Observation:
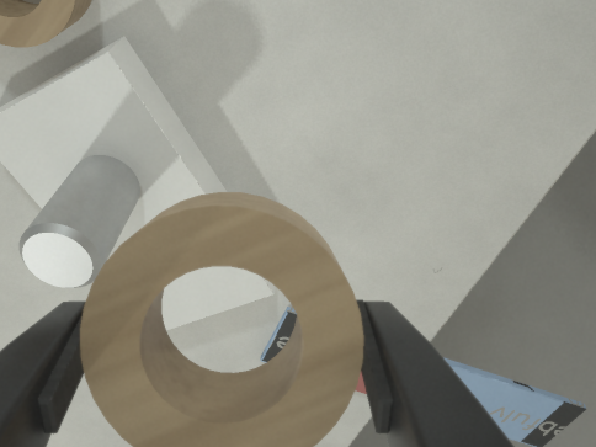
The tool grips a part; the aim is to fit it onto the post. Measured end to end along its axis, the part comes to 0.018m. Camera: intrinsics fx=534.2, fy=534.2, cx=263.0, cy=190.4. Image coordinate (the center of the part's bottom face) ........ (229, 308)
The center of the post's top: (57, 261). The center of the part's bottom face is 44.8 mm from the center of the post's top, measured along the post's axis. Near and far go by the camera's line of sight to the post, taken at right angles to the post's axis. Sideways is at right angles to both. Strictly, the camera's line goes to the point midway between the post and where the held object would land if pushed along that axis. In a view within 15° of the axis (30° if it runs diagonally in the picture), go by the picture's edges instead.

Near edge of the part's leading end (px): (286, 206)
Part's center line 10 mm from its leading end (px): (225, 327)
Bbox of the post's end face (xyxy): [22, 232, 92, 287]
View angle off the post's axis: 47.1 degrees
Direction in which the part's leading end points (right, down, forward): [0.01, -0.12, 0.99]
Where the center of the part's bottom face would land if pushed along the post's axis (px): (254, 185)
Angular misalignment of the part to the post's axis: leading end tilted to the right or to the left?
Right
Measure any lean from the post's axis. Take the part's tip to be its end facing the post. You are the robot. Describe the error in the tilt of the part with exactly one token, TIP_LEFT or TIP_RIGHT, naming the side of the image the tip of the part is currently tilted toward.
TIP_RIGHT
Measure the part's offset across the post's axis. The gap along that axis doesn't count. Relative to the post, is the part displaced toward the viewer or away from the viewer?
Toward the viewer
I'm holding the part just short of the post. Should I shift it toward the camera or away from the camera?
I should shift it away from the camera.
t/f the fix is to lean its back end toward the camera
false
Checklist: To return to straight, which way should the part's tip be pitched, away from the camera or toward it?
The tip should be pitched 25.1° toward the camera.
